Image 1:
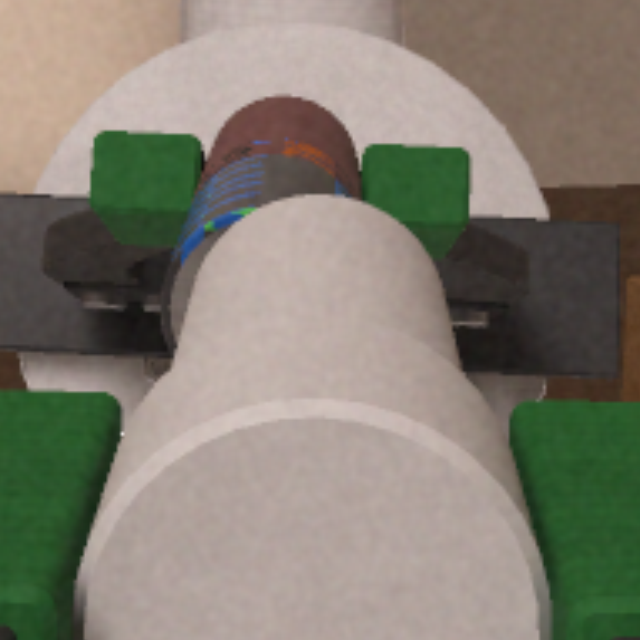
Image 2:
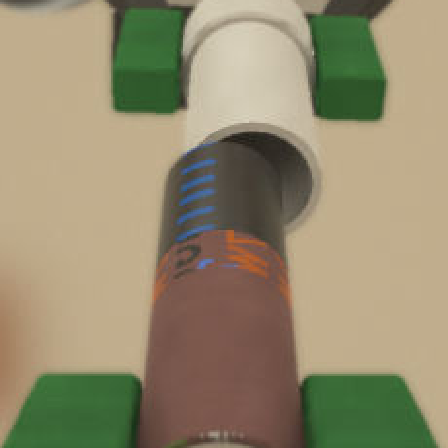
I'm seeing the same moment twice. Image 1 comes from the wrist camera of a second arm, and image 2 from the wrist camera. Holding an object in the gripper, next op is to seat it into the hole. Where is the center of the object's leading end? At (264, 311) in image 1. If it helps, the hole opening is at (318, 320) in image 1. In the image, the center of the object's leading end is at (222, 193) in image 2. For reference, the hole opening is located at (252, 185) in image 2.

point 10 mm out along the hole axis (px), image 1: (318, 280)
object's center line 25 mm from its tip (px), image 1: (275, 228)
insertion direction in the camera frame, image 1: [0.00, 0.15, -0.99]
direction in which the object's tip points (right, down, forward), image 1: [0.00, 0.14, -0.99]
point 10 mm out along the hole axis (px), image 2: (254, 228)
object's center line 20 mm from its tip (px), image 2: (221, 288)
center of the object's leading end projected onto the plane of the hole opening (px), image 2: (222, 183)
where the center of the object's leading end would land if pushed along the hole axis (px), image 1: (263, 321)
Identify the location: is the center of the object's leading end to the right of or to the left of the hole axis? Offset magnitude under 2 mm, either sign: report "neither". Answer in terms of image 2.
left
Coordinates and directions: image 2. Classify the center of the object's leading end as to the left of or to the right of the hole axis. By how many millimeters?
3.7 mm left
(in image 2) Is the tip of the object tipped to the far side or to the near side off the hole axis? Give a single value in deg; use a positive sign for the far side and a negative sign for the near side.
1
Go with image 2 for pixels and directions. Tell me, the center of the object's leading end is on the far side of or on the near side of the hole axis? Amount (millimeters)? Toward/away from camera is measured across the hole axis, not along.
0.3 mm to the near side
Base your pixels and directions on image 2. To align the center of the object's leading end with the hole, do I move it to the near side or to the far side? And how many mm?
0.3 mm to the far side
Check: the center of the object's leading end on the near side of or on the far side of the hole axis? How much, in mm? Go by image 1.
0.3 mm to the far side
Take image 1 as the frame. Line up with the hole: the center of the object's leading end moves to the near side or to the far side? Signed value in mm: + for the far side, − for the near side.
-0.3
